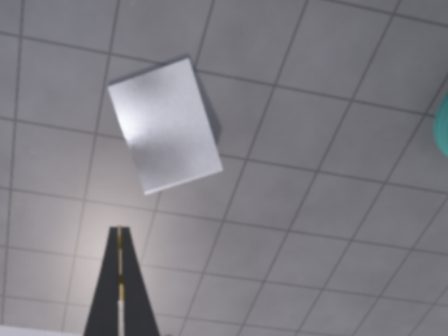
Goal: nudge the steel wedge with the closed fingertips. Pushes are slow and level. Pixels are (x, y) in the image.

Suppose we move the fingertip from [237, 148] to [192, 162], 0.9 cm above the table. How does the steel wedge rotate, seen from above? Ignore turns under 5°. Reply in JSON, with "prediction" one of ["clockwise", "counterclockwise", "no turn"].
{"prediction": "clockwise"}
